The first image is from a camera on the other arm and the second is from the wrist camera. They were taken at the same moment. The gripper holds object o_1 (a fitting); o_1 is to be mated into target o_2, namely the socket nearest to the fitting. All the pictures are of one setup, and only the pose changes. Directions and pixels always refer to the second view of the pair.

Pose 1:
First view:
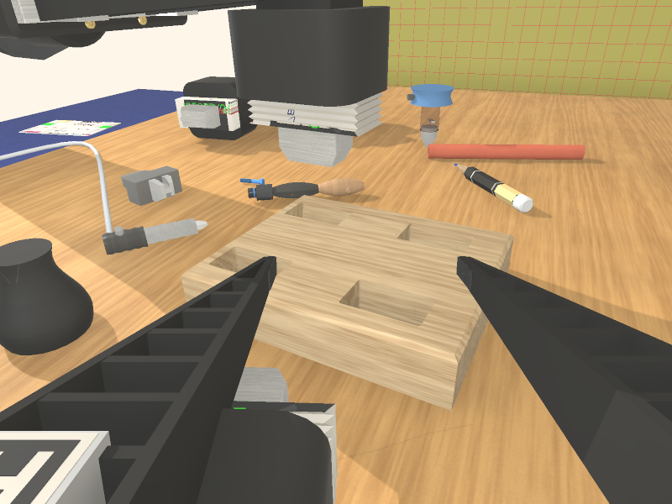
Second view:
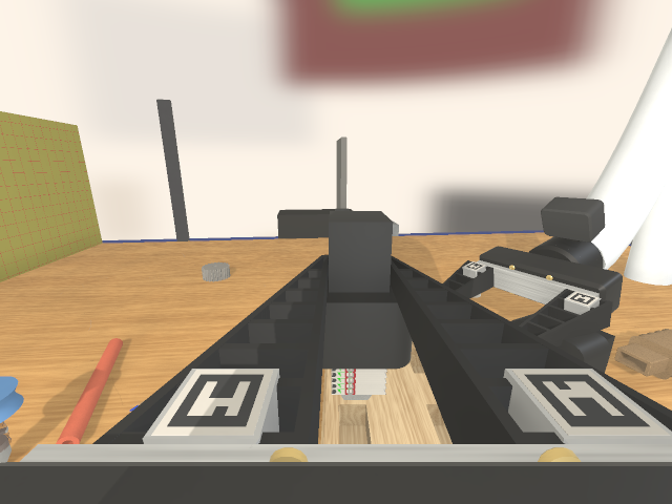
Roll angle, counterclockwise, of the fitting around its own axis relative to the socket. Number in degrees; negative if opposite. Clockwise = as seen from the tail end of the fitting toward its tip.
0

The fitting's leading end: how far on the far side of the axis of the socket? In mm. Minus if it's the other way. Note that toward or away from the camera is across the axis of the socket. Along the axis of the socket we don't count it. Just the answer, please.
0.0

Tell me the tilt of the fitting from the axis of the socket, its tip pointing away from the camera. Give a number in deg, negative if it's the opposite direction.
0

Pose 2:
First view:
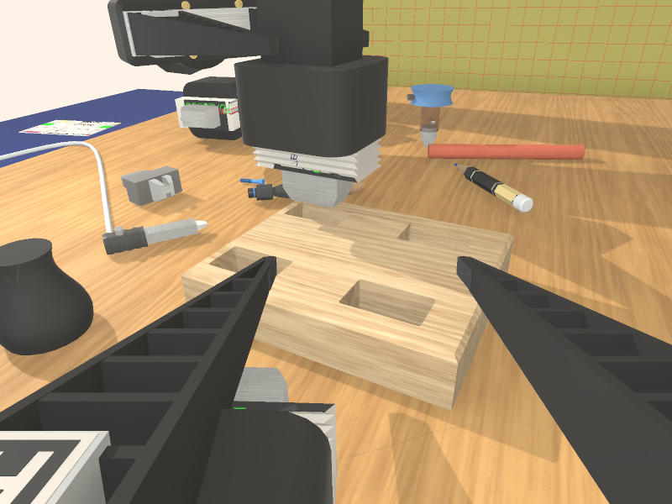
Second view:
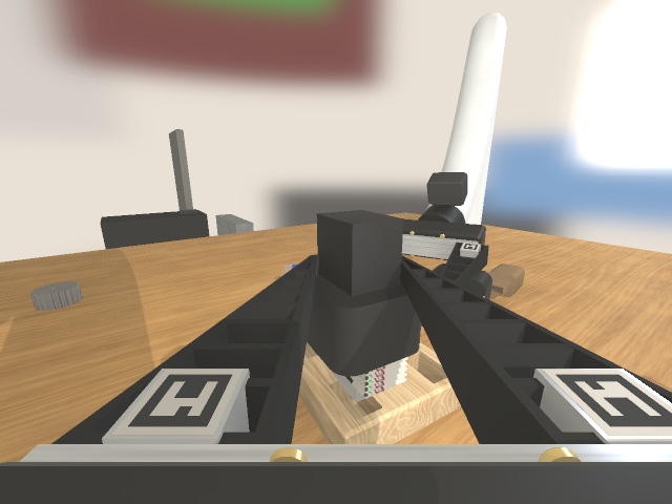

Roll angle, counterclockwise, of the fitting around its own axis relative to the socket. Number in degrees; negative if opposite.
0

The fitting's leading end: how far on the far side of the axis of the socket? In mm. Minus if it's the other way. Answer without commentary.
0.0

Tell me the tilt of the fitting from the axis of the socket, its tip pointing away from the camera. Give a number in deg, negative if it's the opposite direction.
0

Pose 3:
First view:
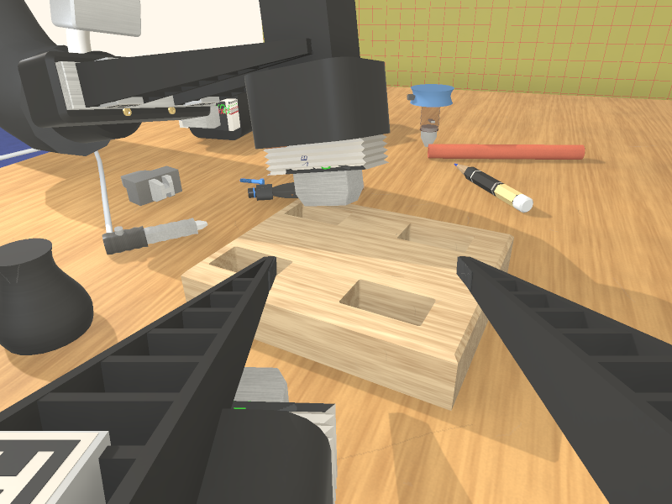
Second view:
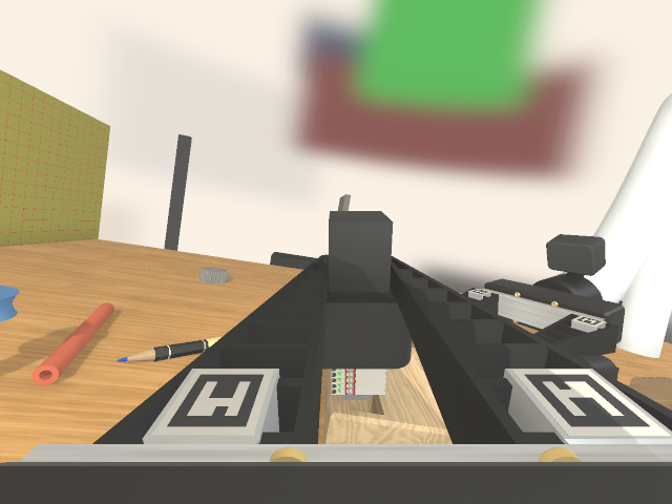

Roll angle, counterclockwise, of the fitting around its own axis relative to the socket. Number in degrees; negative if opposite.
0

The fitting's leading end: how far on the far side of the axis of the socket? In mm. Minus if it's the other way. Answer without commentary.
+2.9

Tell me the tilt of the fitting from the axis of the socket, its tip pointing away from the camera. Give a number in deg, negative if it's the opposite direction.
+13

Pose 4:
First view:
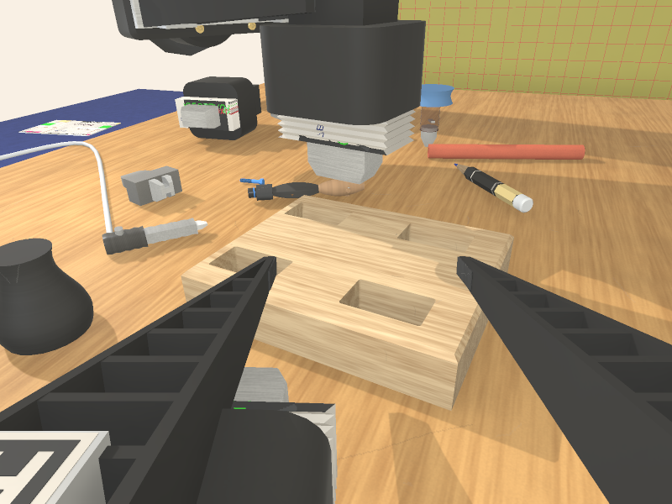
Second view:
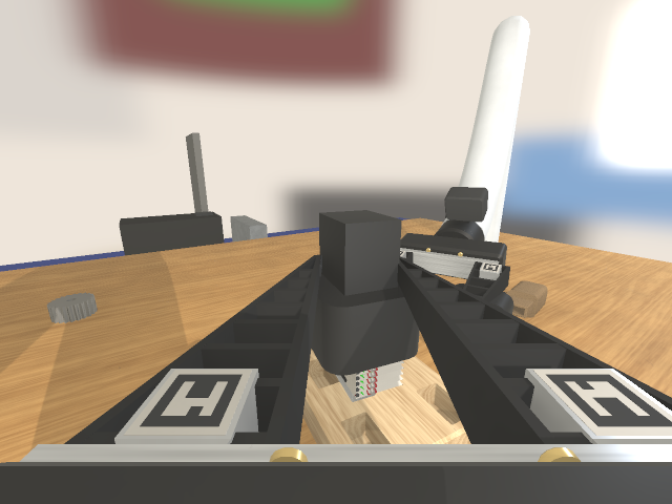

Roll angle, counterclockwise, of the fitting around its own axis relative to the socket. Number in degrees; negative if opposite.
-5

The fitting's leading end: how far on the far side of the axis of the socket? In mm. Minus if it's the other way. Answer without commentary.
+13.7

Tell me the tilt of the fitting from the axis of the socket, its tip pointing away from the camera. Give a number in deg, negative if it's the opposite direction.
0

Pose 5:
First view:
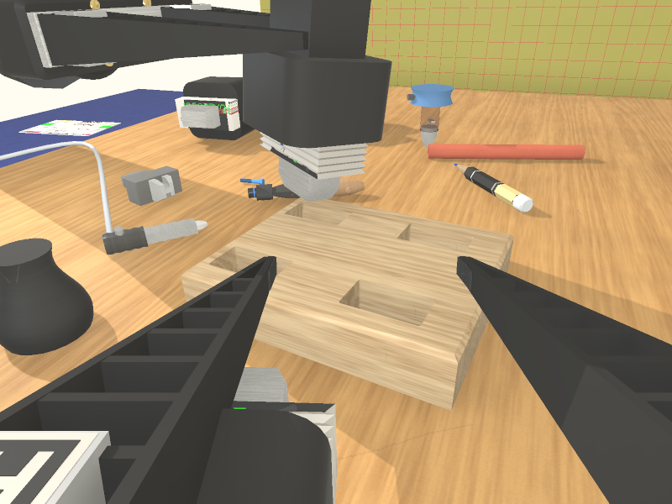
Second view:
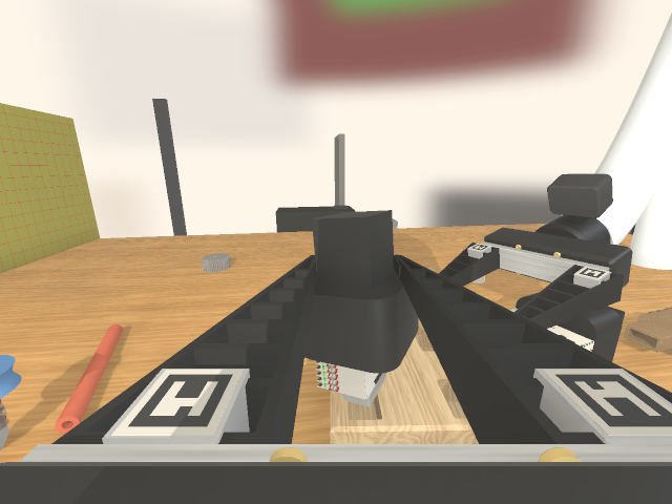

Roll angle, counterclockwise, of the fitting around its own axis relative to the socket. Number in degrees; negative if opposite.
-28

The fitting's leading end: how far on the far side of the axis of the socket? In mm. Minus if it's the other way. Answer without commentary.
-5.8

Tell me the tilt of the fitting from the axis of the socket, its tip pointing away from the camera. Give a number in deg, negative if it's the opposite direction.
-4

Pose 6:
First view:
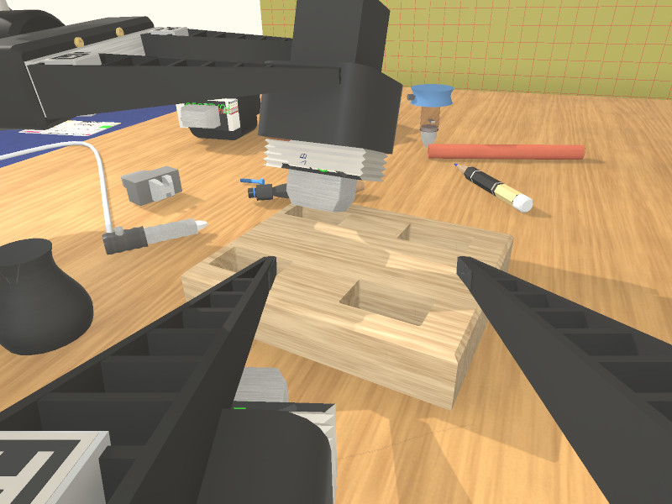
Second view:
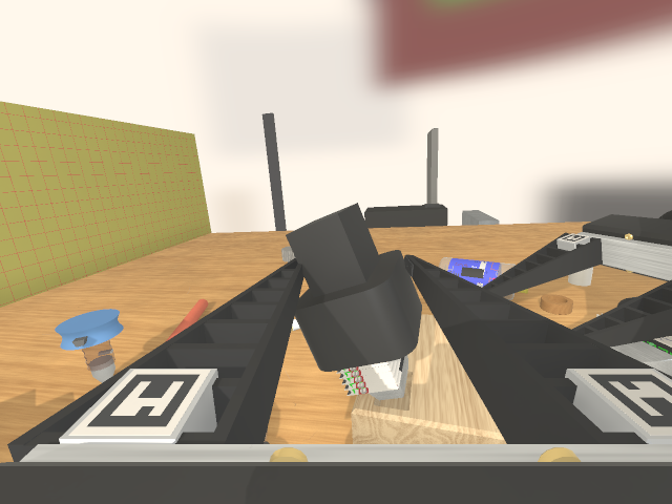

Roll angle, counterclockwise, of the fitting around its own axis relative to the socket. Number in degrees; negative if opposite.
-2

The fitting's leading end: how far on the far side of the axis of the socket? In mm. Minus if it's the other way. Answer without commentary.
+0.1

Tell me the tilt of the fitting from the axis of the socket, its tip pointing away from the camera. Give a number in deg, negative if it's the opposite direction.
-2
